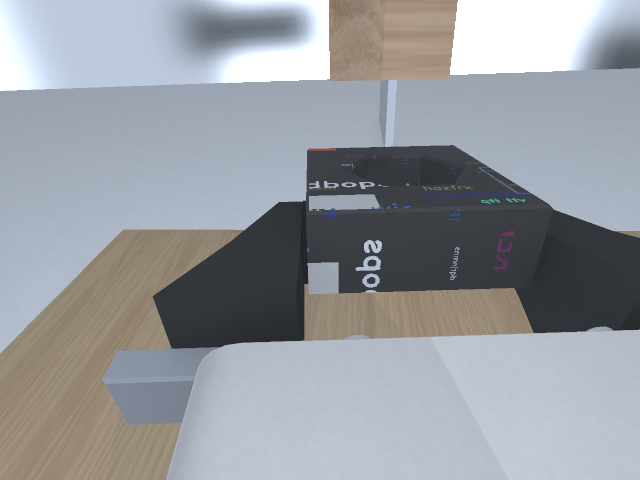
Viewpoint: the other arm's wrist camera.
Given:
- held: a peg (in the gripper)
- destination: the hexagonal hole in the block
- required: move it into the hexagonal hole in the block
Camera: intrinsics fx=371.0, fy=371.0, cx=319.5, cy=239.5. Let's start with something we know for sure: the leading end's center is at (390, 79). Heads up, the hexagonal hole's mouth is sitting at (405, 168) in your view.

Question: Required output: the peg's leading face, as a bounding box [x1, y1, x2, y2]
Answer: [331, 78, 449, 80]

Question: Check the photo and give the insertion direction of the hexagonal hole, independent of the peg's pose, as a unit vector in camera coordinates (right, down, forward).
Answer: [0.02, 0.90, 0.44]

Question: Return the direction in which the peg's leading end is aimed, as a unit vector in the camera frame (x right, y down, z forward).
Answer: [0.02, 0.92, 0.40]

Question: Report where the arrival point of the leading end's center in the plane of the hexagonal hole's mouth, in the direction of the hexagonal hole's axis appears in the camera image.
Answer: (385, 170)

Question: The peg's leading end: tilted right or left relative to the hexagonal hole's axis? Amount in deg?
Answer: 1 degree right

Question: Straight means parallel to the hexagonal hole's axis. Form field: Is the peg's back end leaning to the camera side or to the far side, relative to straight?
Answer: The back end leans 3° to the far side.

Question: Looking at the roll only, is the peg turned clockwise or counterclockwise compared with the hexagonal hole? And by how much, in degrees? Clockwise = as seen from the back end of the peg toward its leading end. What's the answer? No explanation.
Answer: 12 degrees counterclockwise

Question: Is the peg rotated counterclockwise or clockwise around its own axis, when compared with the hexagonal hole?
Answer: Counterclockwise
